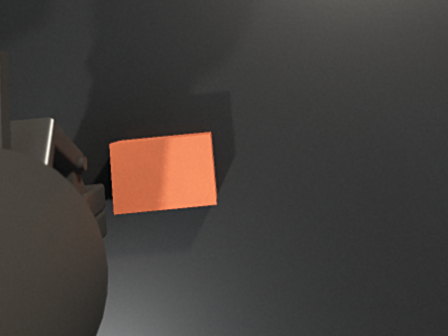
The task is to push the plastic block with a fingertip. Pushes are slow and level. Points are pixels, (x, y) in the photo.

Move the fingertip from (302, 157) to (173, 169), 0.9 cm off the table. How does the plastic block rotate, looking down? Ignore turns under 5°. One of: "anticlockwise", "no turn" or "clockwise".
no turn
